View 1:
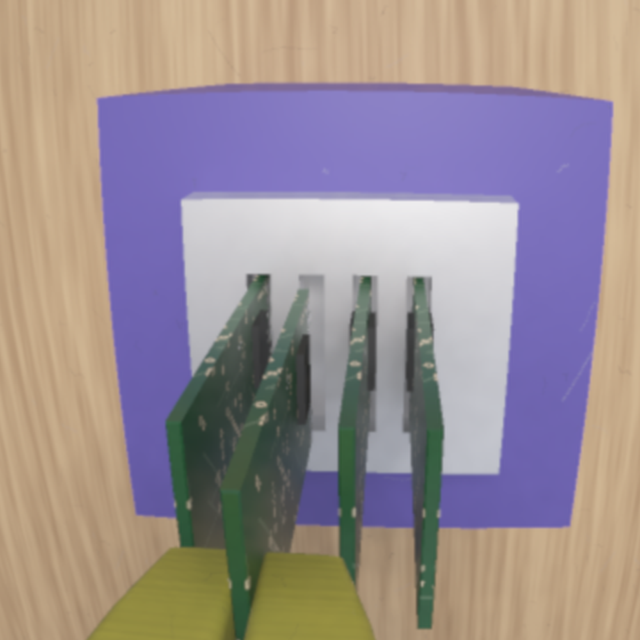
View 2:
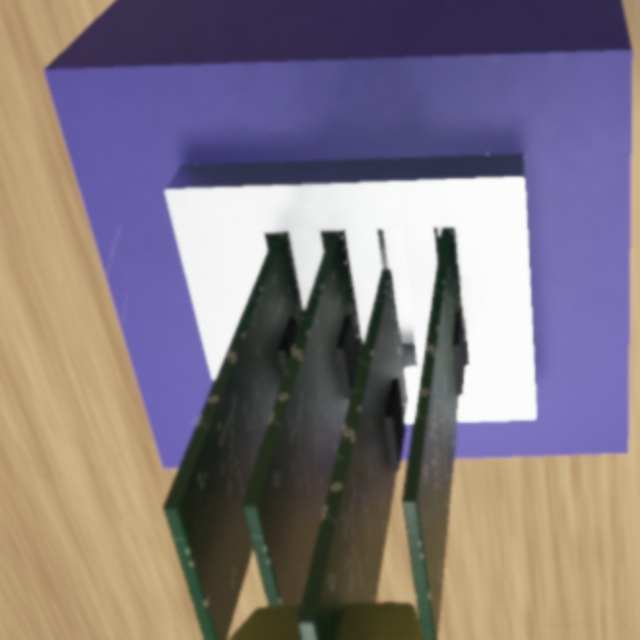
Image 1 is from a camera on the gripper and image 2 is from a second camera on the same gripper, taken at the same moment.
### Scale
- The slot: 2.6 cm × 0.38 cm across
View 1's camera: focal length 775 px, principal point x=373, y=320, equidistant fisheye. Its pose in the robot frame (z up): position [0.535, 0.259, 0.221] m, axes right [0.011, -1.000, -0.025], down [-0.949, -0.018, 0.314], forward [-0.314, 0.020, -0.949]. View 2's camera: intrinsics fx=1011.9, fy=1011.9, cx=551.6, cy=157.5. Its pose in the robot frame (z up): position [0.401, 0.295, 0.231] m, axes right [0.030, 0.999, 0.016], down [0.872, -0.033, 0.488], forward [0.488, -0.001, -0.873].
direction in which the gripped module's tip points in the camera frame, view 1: [0.02, -0.32, 0.95]
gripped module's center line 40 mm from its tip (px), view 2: x=349, y=570
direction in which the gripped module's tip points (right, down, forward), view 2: [-0.01, -0.49, 0.87]
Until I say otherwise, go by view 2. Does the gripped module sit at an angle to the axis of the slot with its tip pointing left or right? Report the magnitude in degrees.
0°
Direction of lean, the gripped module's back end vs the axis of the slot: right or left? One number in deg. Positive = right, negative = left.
0
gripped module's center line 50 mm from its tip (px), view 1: x=250, y=576
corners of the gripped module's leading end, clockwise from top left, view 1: x=298, y=288, x=309, y=288, x=312, y=439, x=301, y=439
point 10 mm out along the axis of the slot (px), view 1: x=305, y=380
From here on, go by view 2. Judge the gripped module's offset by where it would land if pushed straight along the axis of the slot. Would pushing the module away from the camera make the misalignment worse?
Yes
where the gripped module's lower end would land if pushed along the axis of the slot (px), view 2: x=401, y=305
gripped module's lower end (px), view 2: x=395, y=335
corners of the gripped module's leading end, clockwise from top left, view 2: x=380, y=267, x=392, y=267, x=409, y=398, x=398, y=398
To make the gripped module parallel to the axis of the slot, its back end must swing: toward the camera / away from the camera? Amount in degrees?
0°
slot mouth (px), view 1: x=312, y=355
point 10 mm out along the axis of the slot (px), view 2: x=390, y=344
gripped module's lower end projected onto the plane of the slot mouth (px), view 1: x=310, y=350
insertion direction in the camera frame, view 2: [-0.02, -0.49, 0.87]
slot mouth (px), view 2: x=398, y=300
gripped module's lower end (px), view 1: x=305, y=366
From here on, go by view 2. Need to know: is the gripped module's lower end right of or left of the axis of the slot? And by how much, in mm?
right, 1 mm
